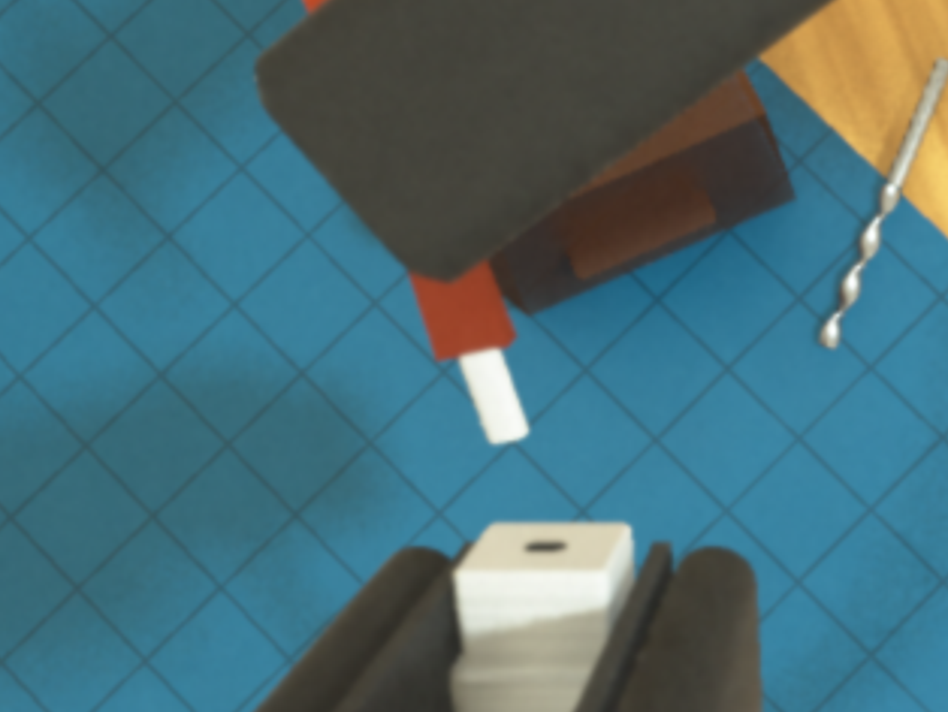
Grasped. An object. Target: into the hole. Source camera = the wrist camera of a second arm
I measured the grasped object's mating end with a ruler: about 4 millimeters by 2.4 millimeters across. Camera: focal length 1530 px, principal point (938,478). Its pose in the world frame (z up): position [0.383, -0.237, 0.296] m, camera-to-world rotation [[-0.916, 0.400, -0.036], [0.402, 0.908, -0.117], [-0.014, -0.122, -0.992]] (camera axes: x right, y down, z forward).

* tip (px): (508,436)
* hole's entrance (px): (545,546)
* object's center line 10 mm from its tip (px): (475,344)
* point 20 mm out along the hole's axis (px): (527,358)
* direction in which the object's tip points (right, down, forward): [0.20, 0.88, 0.43]
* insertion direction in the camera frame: [0.00, 0.94, 0.34]
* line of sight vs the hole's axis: 68°
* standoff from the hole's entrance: 12.2 mm
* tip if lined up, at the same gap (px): (534,434)
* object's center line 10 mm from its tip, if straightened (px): (498,338)
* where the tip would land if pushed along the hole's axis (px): (520,549)
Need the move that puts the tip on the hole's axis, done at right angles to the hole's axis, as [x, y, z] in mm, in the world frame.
[-2.3, 0.7, -0.6]
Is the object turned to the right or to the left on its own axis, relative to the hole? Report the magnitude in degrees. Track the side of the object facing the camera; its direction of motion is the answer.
Hard to tell from this view: probably between 11° left and 23° right. I'd look again from closer, or from another side.
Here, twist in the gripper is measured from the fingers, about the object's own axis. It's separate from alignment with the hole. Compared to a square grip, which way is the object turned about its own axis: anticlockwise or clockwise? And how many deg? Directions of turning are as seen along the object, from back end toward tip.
Hard to tell from this view: probably between 20° clockwise and 14° anticlockwise. I'd look again from closer, or from another side.
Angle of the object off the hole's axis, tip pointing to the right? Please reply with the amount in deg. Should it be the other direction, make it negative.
13
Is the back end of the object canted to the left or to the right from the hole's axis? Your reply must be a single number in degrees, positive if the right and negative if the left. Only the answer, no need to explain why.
-13
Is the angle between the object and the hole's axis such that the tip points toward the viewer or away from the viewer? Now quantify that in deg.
3° away
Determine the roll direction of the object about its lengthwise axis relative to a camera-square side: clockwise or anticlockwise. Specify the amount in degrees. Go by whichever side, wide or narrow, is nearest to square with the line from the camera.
Can't tell exactly from this view: probably between 34° clockwise and 0°. A closer look or another angle would help.
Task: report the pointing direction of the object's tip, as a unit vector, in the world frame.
[0.15, 0.83, -0.54]
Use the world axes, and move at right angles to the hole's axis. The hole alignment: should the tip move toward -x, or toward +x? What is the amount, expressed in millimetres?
2.3 mm -x
